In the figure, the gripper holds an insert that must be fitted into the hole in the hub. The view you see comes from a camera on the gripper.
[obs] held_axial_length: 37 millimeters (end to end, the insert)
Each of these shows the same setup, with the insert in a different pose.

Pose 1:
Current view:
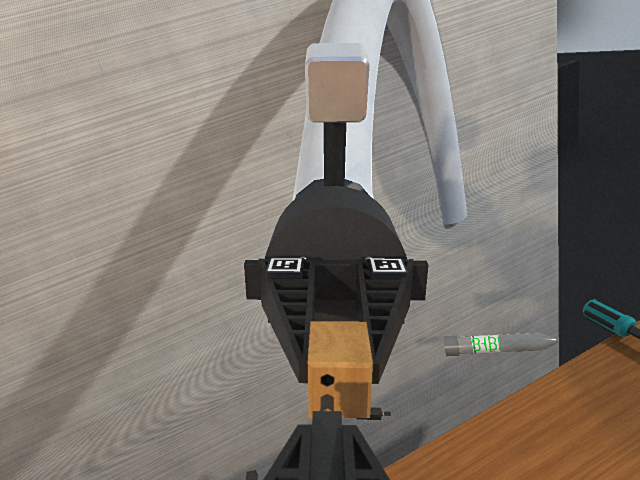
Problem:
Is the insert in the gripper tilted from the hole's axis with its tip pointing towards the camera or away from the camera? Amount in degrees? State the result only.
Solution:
0.0°
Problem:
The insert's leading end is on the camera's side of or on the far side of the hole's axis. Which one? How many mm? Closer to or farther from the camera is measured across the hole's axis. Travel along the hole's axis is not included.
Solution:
0.0 mm
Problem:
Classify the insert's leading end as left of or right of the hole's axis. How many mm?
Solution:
0.0 mm
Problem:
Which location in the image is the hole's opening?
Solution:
[327, 380]

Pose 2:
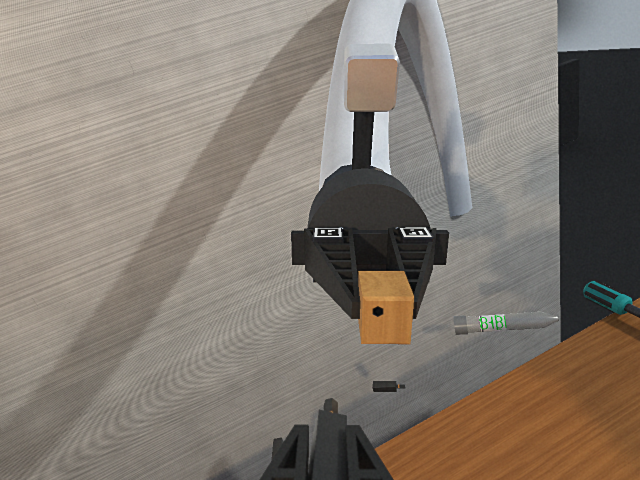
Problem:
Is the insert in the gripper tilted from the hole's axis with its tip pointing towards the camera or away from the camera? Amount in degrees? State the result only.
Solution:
5.1° away
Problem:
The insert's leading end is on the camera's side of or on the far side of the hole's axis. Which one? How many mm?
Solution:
1.4 mm to the far side
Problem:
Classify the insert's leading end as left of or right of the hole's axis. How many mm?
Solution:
19.8 mm left
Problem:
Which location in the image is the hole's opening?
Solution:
[377, 311]

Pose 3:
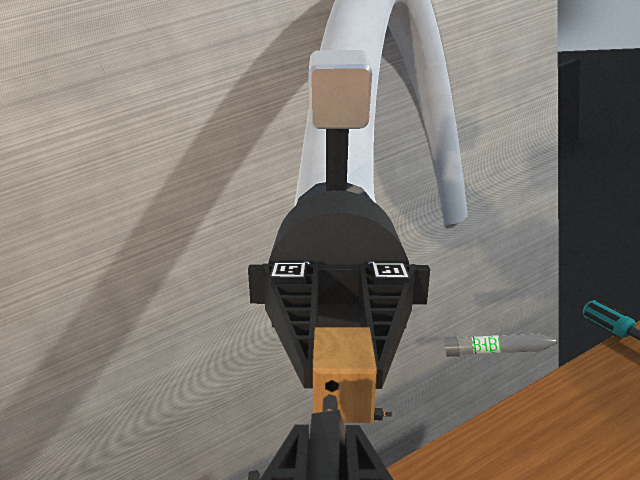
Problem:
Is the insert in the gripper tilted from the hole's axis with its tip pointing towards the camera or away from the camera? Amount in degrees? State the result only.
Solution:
0.3° away
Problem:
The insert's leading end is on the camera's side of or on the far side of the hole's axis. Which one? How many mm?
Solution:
3.6 mm to the camera's side
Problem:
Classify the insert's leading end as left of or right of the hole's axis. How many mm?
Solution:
0.5 mm left
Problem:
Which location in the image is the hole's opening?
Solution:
[331, 386]

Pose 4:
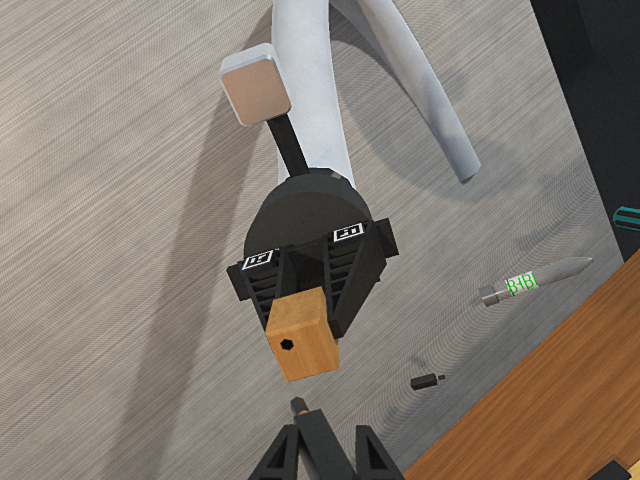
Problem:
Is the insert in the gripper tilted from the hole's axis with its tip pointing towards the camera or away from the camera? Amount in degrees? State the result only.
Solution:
3.5° away
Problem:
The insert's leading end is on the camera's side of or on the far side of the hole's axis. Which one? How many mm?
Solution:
1.7 mm to the far side
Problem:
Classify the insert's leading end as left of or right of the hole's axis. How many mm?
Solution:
5.4 mm right
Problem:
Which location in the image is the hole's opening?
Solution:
[287, 344]

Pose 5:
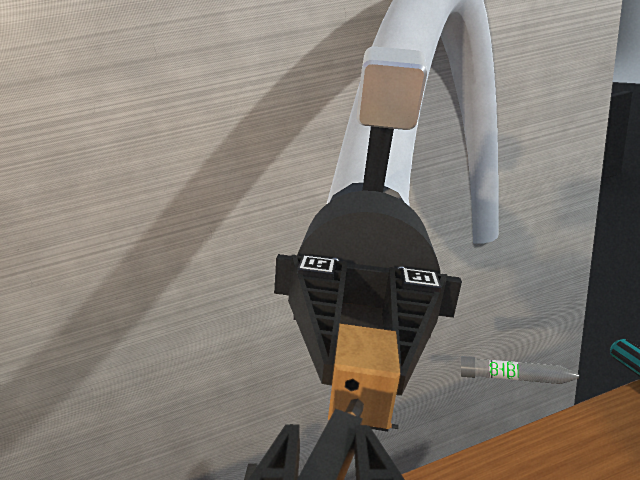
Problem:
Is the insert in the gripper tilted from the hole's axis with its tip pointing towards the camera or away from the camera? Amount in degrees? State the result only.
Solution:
1.7° away
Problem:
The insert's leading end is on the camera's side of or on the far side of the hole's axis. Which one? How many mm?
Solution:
0.3 mm to the far side
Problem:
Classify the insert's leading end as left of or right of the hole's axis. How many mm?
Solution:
2.0 mm right
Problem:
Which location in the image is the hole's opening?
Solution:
[351, 385]

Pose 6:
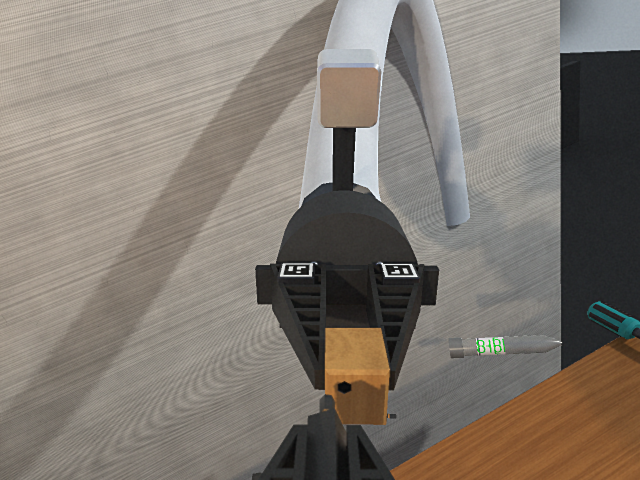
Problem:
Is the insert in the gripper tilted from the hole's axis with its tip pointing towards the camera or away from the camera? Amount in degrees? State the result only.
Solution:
0.0°
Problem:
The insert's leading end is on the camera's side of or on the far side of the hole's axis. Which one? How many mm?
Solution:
2.8 mm to the camera's side
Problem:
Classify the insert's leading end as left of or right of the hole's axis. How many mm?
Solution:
5.5 mm left
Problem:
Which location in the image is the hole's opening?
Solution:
[344, 387]
